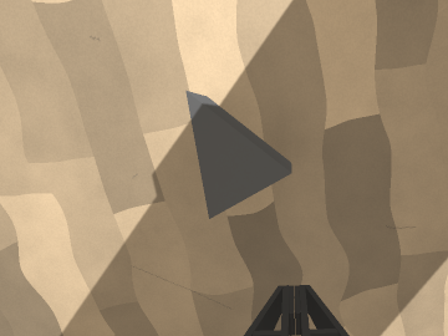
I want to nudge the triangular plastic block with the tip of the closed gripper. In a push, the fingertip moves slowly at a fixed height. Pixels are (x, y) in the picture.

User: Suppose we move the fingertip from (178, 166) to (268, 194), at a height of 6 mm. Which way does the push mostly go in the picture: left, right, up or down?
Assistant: right

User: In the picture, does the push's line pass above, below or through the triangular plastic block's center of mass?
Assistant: Below it

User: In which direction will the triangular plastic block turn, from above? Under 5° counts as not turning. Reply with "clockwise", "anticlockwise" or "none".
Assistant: anticlockwise
